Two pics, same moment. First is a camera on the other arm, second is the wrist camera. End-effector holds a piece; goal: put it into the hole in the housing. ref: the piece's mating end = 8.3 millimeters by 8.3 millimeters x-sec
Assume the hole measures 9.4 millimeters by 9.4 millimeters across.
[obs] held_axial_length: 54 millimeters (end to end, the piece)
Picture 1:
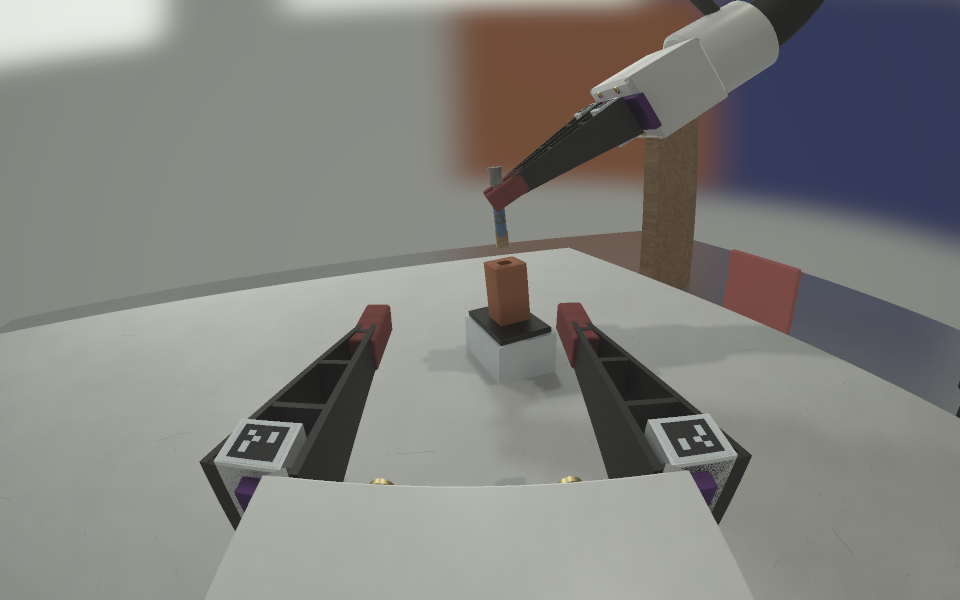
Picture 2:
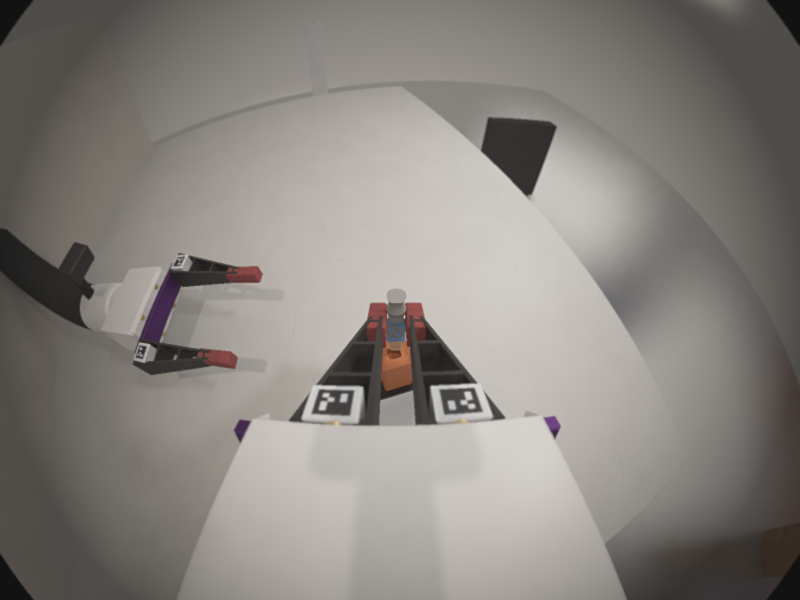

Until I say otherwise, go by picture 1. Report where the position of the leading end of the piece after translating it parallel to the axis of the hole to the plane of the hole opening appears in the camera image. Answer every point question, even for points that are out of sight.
(504, 262)

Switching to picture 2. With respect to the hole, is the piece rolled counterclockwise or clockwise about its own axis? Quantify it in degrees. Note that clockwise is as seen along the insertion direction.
Clockwise, 17 deg

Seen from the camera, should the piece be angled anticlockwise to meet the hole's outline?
Yes

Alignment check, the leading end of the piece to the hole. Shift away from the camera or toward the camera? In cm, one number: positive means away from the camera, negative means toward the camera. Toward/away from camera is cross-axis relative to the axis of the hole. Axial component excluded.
0.0

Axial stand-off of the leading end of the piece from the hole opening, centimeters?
1.1 cm

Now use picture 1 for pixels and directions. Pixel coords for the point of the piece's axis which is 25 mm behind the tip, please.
(499, 210)

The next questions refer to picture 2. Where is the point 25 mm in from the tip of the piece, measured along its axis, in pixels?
(396, 325)

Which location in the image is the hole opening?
(394, 353)

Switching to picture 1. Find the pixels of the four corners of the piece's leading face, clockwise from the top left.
(496, 246), (507, 244), (509, 247), (497, 248)

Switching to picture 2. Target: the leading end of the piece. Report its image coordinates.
(395, 345)

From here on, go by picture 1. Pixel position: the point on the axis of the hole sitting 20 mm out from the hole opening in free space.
(501, 234)

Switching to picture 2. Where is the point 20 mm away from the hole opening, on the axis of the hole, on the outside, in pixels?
(393, 339)

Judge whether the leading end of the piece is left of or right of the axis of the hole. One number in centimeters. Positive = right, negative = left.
0.1

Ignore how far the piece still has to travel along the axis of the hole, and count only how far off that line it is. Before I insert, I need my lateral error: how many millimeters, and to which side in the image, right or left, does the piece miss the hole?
1 mm, right

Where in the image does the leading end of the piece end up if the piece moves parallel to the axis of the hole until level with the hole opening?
(395, 352)

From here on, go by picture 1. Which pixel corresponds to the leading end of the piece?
(502, 246)

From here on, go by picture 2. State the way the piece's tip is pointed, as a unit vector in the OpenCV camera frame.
[-0.02, 0.62, 0.78]

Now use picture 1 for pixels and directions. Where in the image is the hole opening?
(504, 262)

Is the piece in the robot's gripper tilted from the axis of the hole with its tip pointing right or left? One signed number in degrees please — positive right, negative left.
0
